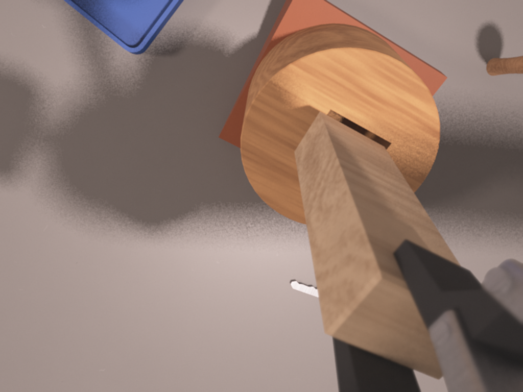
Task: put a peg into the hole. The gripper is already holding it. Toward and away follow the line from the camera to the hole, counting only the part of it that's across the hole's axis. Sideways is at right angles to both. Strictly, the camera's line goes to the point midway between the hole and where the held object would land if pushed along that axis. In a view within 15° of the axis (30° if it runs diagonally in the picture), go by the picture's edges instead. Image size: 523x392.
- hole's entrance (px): (348, 145)
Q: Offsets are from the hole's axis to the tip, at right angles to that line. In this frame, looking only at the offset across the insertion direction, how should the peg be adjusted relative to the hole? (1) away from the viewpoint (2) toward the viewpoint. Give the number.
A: 1
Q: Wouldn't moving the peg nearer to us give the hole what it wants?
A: No
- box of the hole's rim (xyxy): [305, 109, 391, 178]
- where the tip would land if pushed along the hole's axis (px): (335, 138)
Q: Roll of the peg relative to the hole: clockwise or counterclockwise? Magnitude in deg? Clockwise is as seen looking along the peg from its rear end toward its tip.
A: 0°
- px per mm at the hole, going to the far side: 1.7
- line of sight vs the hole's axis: 27°
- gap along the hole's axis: 12 mm
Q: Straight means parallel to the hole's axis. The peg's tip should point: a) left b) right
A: b
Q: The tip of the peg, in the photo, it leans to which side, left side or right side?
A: left
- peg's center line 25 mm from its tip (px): (347, 169)
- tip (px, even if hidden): (338, 148)
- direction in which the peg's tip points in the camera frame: [0.00, -0.49, 0.87]
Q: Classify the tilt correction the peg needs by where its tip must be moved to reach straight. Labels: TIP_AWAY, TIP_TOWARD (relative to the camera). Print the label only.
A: TIP_TOWARD
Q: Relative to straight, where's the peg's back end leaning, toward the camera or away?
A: It's leaning toward the camera.
